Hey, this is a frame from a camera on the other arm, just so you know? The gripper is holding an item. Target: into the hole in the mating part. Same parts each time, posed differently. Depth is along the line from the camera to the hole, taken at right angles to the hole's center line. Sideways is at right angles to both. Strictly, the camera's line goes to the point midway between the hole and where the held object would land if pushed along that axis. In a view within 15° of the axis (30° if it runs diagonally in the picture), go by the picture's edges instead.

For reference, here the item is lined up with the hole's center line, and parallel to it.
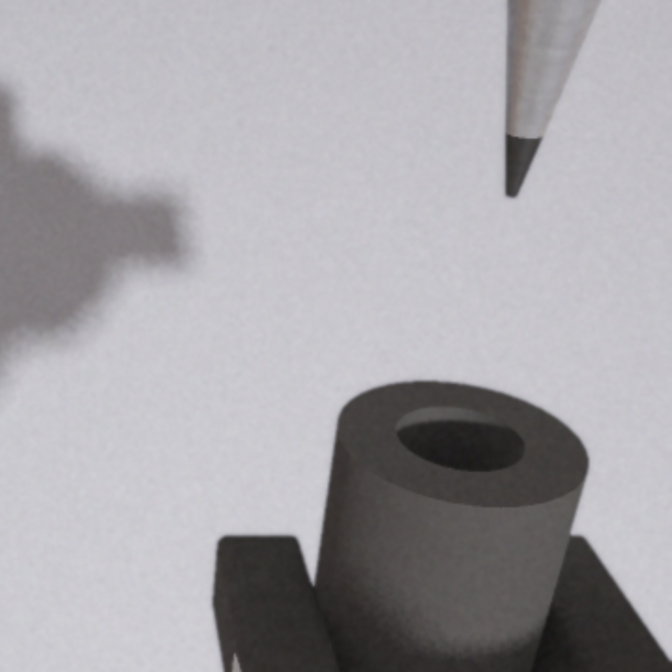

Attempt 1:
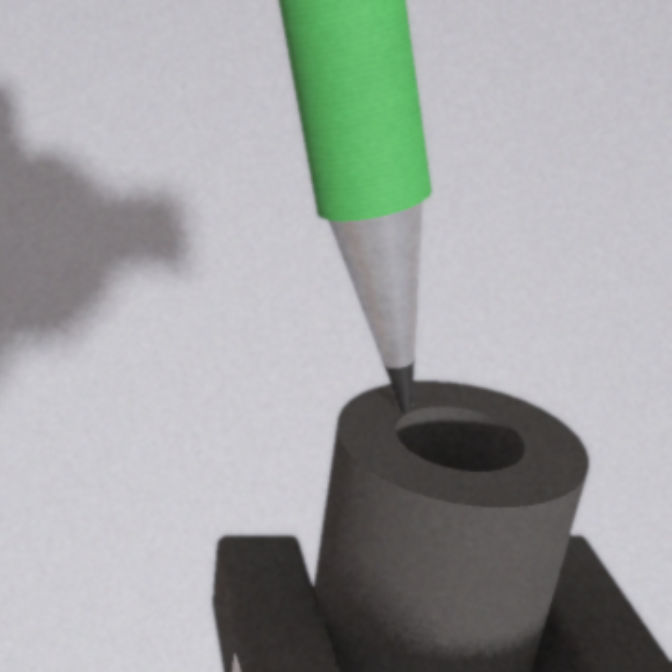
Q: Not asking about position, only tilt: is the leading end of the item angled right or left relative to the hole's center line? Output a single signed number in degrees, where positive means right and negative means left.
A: 16.5
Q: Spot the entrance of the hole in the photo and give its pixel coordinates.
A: (459, 437)
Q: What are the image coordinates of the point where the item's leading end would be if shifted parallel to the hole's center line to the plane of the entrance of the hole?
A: (406, 413)
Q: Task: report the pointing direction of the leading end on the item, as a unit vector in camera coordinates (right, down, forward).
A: [0.26, 0.89, 0.38]

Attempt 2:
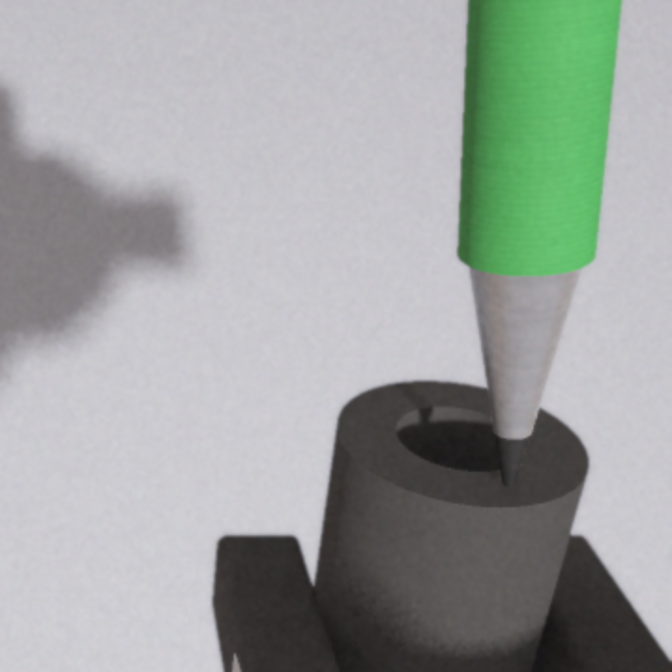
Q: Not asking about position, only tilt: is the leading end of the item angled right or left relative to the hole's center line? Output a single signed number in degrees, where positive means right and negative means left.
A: 7.7
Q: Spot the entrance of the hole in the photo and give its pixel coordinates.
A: (459, 437)
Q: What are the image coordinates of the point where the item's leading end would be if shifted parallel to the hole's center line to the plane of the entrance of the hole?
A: (507, 486)
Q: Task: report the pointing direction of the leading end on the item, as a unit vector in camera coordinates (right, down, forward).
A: [0.12, 0.89, 0.45]

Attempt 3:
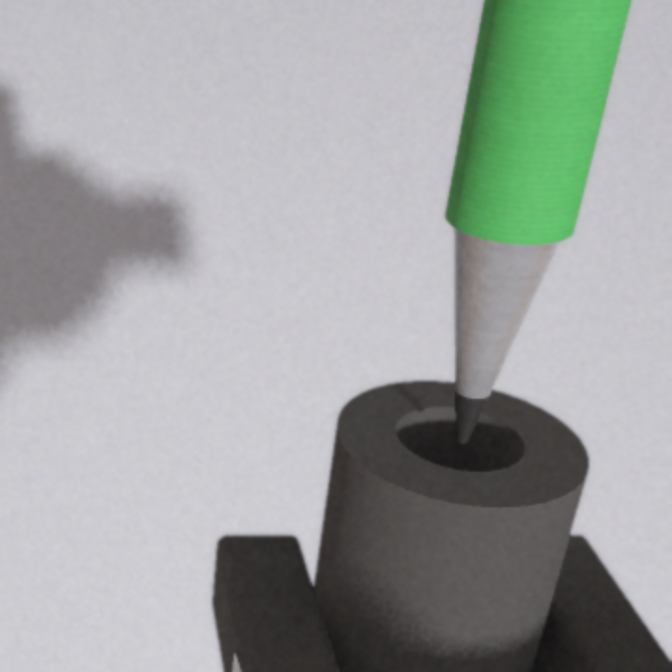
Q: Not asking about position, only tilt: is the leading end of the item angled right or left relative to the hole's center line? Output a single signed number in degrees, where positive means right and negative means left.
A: 0.0
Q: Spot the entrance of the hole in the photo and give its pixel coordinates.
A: (459, 437)
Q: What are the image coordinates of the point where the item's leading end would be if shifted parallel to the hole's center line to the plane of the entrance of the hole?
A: (460, 448)
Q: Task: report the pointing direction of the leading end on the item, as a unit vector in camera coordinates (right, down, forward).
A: [0.00, 0.86, 0.51]

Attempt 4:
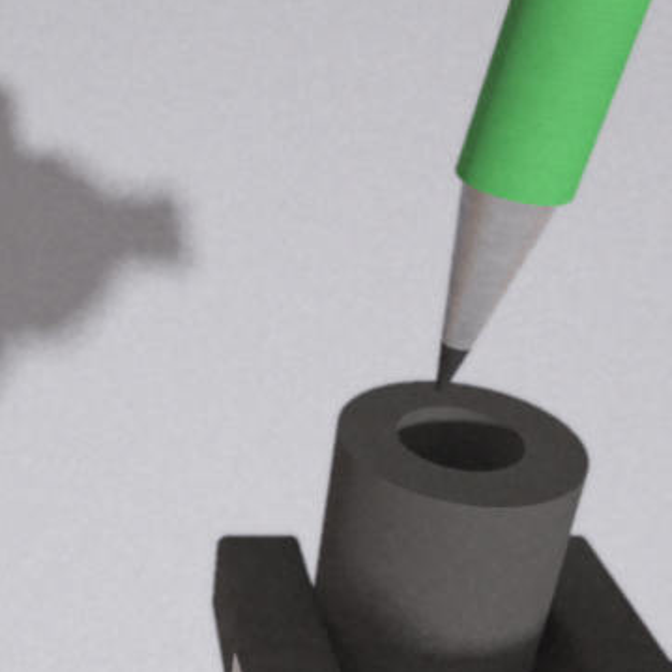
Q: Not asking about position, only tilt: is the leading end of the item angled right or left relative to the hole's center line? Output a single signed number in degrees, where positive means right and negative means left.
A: -7.2
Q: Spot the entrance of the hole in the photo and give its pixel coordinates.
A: (459, 437)
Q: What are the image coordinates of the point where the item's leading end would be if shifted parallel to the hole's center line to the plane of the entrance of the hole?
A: (436, 409)
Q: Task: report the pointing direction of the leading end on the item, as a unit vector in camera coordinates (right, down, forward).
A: [-0.12, 0.84, 0.54]

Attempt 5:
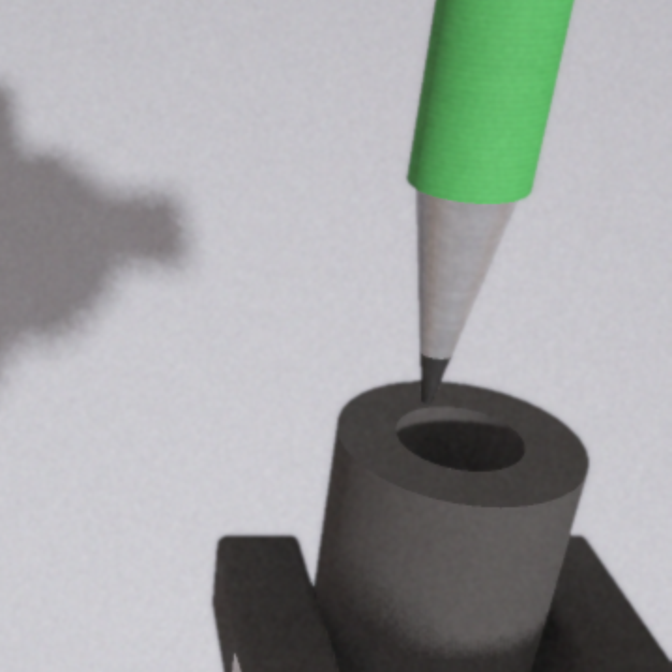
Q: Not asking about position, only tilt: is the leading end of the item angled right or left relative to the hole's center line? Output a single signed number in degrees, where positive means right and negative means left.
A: 0.0
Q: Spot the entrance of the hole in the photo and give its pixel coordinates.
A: (459, 437)
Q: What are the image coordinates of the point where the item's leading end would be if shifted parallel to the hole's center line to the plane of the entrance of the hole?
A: (421, 427)
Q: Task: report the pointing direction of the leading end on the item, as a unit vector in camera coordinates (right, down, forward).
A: [0.00, 0.86, 0.51]
